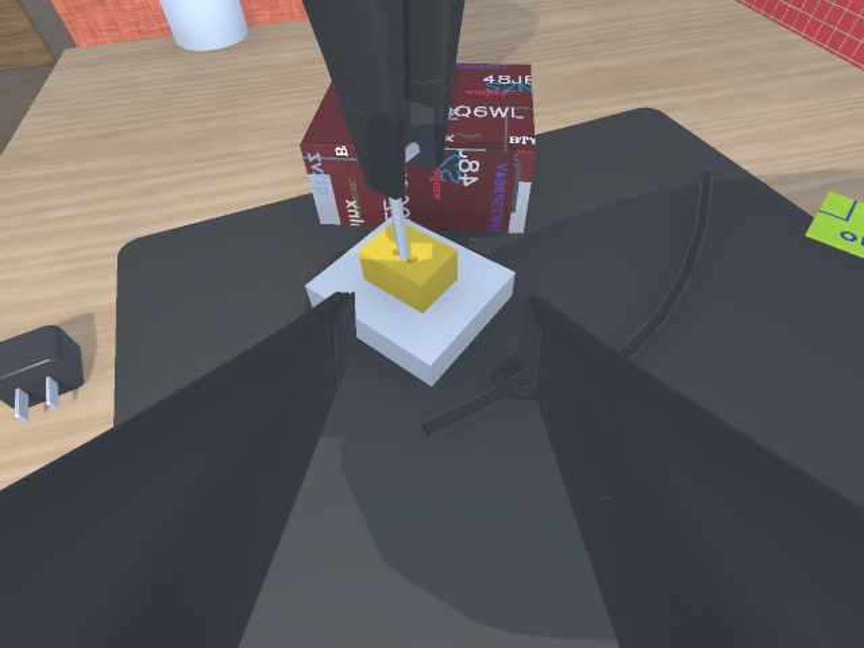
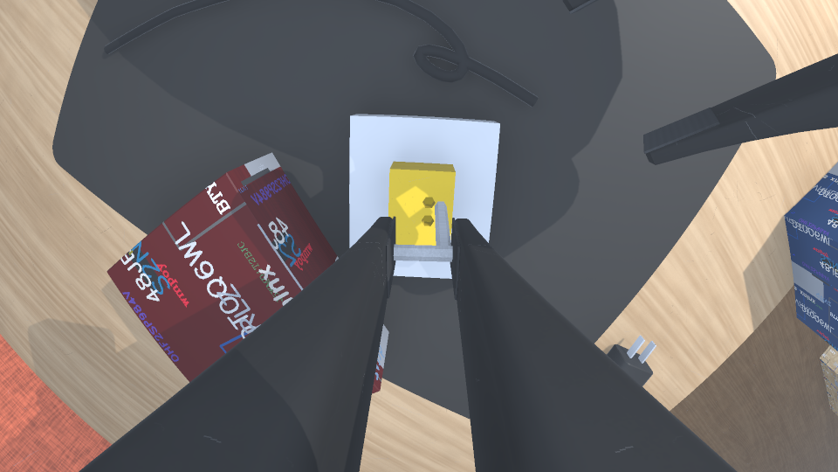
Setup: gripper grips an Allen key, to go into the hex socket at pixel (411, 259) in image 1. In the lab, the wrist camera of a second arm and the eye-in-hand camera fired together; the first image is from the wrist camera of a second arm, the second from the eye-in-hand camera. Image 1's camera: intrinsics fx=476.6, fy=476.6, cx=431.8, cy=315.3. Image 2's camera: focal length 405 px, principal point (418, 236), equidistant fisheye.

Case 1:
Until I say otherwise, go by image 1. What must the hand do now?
Swing the Allen key's rear end 2° right and 3° towards the camera, pivoting on its leading end. Shift the Allen key 3.5 mm right and 3.9 mm away from the camera. Then slide it straight in.
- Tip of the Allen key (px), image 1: (404, 256)
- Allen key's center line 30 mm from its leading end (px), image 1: (395, 204)
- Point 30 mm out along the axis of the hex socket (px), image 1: (407, 210)
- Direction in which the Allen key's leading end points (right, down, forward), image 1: [0.08, 0.66, 0.75]
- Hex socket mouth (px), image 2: (428, 202)
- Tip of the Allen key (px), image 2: (440, 206)
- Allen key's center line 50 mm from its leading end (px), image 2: (444, 256)
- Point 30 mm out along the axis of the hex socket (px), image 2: (429, 222)
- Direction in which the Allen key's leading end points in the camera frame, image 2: [0.02, -0.40, 0.92]
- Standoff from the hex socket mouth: 5.8 mm
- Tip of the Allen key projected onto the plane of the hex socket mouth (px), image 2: (440, 202)
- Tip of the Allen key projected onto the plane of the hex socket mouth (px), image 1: (405, 265)
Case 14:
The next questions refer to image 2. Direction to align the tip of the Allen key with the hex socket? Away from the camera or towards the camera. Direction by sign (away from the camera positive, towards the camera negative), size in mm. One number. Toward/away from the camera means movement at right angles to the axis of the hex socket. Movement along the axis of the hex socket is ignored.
-0.5
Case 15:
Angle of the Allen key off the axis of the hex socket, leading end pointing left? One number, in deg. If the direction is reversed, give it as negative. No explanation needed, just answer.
-1
